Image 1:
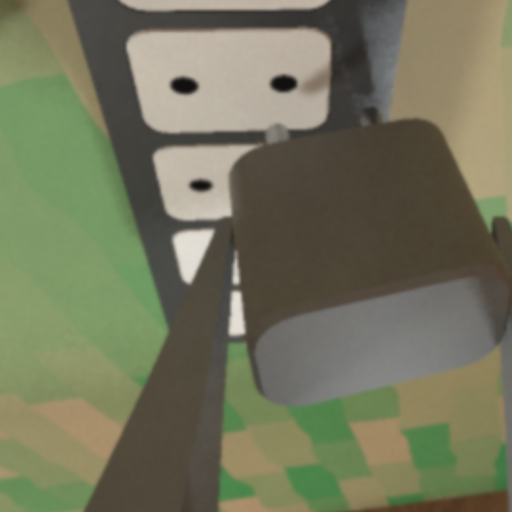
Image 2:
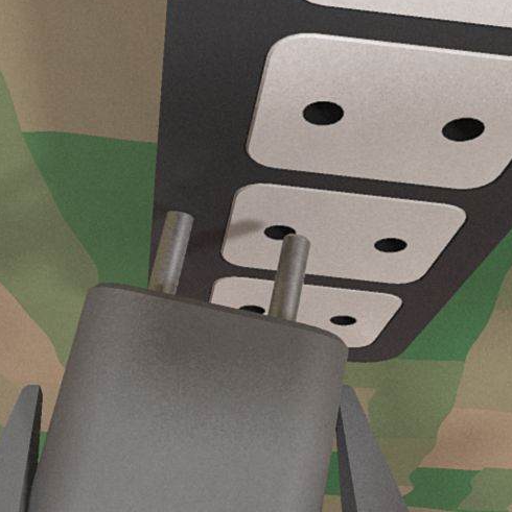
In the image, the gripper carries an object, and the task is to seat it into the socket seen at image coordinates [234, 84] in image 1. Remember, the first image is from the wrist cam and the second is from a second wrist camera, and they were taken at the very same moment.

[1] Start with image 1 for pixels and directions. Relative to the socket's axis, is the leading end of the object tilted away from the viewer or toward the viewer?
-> Away
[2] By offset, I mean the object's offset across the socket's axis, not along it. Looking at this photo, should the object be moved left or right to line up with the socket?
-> It should be moved left.
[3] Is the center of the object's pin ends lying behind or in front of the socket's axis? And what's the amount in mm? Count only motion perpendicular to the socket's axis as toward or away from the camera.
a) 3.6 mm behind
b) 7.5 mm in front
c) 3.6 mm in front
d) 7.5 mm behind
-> d
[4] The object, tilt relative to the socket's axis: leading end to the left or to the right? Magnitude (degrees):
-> 7° left
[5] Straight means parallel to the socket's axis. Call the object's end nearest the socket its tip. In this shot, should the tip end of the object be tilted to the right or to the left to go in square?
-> It should be tilted to the right.
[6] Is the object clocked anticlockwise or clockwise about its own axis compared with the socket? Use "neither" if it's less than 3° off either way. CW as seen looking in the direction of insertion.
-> Anticlockwise
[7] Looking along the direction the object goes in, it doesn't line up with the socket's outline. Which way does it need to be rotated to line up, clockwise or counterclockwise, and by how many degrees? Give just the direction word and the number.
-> clockwise 4
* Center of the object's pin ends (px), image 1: (323,121)
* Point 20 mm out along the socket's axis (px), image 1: (230,171)
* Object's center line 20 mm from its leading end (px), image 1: (344,194)
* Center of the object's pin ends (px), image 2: (238,225)
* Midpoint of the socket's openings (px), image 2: (335,239)
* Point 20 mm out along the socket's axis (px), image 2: (335,350)
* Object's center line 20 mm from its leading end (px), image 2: (211,347)
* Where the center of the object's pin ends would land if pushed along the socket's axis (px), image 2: (240,205)
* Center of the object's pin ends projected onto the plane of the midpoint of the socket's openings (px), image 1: (322,107)
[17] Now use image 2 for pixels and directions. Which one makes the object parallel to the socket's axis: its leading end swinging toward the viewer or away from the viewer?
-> Away
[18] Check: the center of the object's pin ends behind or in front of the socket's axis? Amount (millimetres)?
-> 10.3 mm in front
